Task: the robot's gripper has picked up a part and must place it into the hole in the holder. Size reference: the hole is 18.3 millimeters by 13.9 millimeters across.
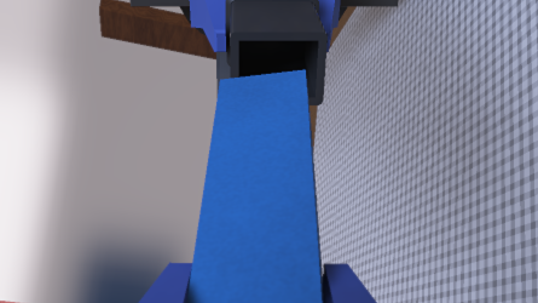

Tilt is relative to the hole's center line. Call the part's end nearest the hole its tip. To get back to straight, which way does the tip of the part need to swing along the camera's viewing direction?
Away from the camera

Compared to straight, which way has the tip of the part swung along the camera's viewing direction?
Toward the camera

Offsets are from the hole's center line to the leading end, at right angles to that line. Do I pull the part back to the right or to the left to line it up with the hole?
right

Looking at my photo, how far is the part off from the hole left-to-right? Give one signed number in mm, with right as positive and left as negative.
-3.3 mm

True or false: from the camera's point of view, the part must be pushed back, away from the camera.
True

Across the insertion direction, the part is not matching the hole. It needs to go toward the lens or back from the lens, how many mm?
Back from the lens, 2.6 mm.

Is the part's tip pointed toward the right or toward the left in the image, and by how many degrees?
Toward the right, 4°

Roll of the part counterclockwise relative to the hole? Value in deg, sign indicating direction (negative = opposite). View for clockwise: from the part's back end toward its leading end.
+9

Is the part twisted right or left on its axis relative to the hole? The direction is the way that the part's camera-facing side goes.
Left
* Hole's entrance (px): (278, 70)
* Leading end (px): (266, 101)
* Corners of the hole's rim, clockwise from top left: (238, 40), (318, 40), (315, 97), (239, 98)
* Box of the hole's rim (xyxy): [238, 40, 318, 98]
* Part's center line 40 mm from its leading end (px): (262, 242)
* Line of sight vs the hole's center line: 20°

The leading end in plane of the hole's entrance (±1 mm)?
No
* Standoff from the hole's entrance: 24.0 mm
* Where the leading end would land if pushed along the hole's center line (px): (262, 61)
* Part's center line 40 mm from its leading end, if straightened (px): (278, 212)
